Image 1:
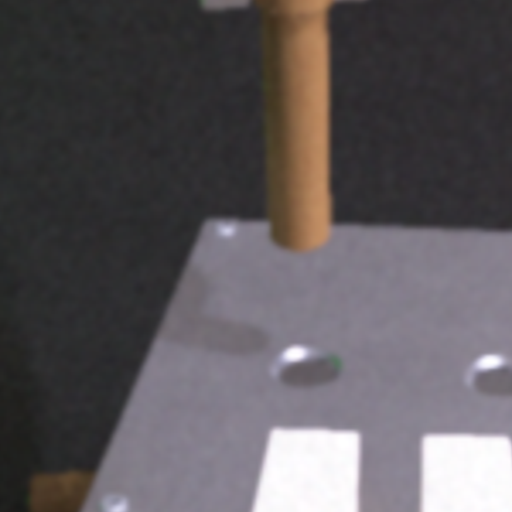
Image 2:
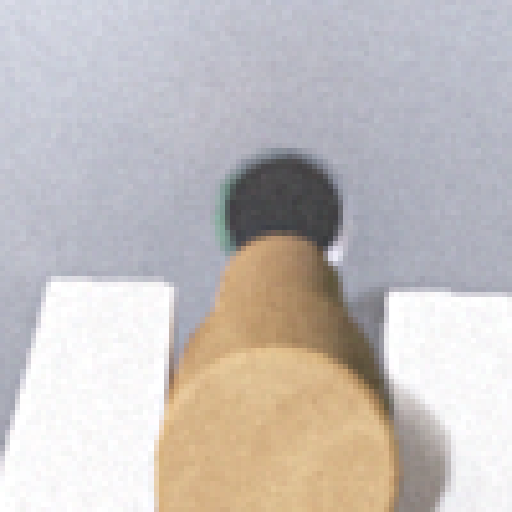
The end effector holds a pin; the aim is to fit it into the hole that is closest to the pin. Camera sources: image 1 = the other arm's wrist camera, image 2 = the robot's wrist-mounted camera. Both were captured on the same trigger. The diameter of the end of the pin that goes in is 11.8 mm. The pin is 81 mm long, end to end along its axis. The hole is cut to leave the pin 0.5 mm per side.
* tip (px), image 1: x=299, y=238
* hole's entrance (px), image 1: x=306, y=367
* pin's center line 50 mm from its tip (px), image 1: x=293, y=6
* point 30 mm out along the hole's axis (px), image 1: x=301, y=240
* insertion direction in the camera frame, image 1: [-0.01, 0.84, 0.54]
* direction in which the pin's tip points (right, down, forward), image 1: [-0.04, 0.78, 0.63]
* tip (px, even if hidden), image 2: x=281, y=296
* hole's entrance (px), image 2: x=283, y=217
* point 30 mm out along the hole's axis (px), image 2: x=281, y=279
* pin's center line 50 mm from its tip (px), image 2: x=278, y=383
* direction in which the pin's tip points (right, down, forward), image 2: [-0.03, -0.08, 1.00]
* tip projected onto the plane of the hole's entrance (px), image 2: x=283, y=233
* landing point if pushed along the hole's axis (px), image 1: x=304, y=363
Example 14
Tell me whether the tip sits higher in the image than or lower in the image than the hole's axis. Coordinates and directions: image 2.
lower
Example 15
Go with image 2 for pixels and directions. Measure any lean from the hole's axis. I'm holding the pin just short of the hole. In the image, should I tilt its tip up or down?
Up
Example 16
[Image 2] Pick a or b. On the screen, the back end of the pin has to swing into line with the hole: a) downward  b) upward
a
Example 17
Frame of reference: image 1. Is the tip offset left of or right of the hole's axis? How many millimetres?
left, 0.4 mm
